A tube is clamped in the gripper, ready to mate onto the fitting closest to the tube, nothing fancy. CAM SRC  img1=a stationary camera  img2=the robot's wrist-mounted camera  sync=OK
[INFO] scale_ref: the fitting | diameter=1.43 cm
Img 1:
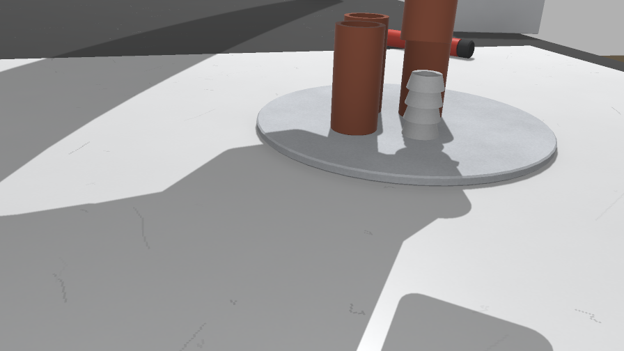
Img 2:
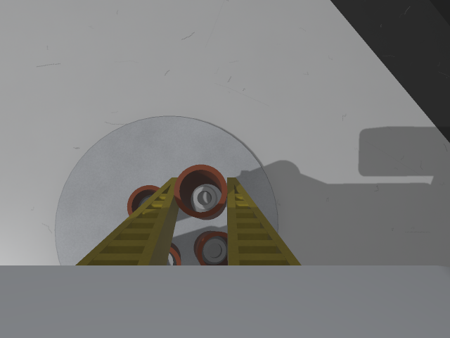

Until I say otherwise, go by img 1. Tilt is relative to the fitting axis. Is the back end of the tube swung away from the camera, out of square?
Yes
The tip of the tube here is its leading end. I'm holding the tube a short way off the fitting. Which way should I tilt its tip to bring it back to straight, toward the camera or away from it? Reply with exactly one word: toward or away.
away
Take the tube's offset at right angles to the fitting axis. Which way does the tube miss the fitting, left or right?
left
